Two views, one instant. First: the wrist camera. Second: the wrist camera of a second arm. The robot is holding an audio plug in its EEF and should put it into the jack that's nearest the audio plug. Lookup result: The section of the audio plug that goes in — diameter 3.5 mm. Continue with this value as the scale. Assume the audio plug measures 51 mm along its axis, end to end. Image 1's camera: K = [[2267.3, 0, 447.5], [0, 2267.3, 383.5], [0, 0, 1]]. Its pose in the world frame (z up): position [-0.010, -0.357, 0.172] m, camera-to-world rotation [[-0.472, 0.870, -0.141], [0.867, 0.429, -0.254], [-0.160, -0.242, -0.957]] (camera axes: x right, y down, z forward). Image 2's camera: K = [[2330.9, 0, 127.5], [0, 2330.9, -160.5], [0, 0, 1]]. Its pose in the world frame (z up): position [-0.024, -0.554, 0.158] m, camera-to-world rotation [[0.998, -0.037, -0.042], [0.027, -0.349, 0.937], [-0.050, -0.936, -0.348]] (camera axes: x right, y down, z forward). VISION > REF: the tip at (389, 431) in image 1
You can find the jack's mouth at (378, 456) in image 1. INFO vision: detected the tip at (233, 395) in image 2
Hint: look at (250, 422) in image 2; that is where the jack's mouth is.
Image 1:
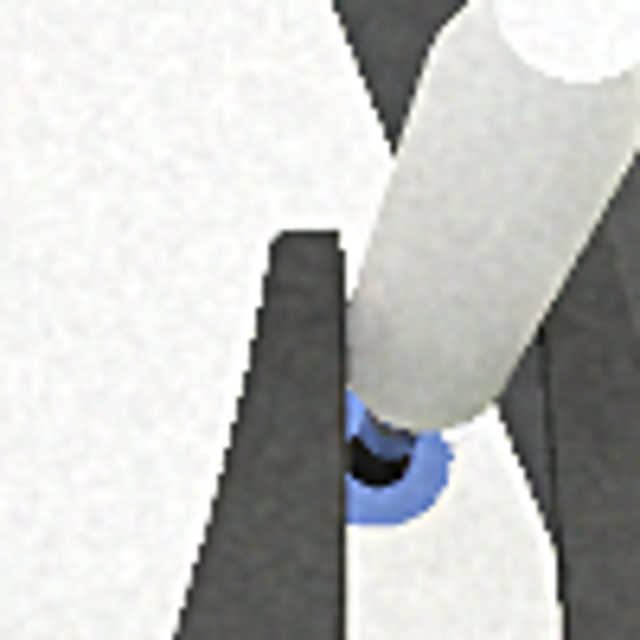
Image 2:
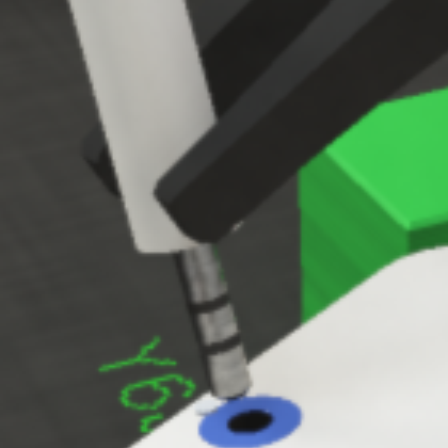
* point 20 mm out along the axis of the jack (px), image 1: (362, 345)
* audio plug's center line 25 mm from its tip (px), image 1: (459, 270)
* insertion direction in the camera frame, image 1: [0.01, 0.30, 0.95]
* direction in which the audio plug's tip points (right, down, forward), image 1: [-0.16, 0.32, 0.94]
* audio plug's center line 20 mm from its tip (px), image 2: (170, 162)
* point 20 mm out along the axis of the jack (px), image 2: (210, 197)
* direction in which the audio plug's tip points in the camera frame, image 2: [0.26, 0.96, 0.10]
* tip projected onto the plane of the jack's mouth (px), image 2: (237, 422)
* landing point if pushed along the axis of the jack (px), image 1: (390, 443)
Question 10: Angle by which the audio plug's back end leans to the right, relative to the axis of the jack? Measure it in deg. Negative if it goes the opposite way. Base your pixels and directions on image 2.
-4.9
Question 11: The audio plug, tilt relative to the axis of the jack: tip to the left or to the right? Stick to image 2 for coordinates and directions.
right
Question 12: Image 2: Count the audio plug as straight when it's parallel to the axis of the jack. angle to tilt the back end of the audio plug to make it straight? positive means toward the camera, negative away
+8.2°
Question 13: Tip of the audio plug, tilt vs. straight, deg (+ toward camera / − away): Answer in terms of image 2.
8.2°
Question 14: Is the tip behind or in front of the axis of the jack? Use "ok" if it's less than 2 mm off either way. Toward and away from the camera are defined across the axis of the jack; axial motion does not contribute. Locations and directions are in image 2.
ok
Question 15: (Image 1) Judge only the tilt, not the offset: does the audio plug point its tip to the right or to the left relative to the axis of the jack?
left
